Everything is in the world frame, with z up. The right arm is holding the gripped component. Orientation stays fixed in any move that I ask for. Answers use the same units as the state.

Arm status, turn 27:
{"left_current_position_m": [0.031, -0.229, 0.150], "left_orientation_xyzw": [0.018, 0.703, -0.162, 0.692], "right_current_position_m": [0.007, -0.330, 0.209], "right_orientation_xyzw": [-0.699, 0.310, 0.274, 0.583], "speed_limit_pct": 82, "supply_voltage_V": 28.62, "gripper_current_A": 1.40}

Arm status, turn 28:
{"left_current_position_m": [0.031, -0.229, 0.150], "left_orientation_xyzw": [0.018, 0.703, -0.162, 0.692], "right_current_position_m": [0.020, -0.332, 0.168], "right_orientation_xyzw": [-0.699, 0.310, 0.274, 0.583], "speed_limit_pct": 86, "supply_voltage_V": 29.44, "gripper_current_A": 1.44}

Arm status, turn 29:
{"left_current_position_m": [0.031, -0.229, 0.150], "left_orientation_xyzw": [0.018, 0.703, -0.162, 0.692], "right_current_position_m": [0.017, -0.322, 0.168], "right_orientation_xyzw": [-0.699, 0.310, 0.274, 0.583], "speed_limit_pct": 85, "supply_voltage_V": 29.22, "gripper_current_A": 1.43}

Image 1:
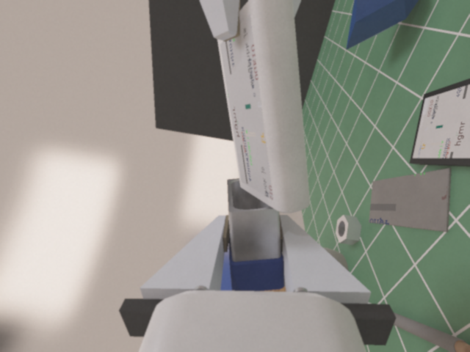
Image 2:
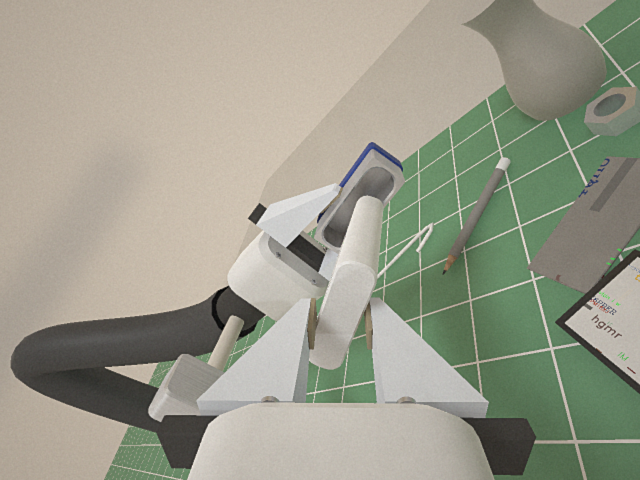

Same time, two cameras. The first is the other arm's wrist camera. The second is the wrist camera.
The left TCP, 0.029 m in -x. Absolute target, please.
[0.002, -0.229, 0.150]
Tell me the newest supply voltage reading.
29.22 V
